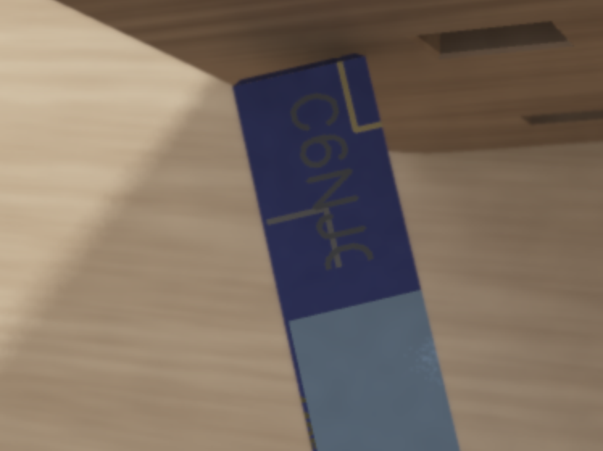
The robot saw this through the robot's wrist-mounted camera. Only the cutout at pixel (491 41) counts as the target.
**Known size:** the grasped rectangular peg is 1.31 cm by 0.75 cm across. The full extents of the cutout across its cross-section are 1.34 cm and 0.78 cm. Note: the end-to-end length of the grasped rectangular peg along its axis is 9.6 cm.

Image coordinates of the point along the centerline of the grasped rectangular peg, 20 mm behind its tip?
(345, 269)

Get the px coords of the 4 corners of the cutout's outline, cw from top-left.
(412, 37), (548, 22), (568, 45), (440, 58)

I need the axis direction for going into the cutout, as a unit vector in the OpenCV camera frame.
[0.00, -1.00, 0.10]

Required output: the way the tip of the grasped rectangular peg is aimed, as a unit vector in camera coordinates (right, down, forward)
[-0.23, -0.96, 0.17]

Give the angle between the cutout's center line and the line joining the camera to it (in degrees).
74°

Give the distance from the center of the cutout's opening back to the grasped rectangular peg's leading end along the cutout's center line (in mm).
2.7 mm

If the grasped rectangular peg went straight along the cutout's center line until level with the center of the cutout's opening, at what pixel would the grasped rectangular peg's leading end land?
(301, 49)

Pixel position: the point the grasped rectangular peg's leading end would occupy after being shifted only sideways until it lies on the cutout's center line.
(491, 68)

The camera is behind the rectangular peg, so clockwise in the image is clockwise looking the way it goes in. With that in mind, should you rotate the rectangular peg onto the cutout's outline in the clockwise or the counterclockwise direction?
Rotate it in the counterclockwise direction.

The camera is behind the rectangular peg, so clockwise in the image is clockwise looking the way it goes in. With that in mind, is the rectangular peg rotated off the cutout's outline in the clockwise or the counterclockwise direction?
It's rotated off in the clockwise direction.

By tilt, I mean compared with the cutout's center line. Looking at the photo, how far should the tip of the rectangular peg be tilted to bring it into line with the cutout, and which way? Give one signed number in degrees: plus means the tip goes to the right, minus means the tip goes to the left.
13°

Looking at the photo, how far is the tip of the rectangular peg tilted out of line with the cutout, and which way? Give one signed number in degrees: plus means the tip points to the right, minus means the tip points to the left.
-13°

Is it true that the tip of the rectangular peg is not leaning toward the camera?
Yes

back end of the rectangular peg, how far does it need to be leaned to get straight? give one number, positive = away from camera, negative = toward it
+5°

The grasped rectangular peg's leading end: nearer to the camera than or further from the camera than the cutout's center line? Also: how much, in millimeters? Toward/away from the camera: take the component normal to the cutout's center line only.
Further, 3.4 mm

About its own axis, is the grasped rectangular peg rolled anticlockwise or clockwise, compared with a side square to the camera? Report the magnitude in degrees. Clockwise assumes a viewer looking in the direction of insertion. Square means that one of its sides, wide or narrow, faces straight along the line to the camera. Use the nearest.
Anticlockwise, 2°

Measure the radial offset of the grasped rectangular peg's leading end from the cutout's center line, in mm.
18.9 mm
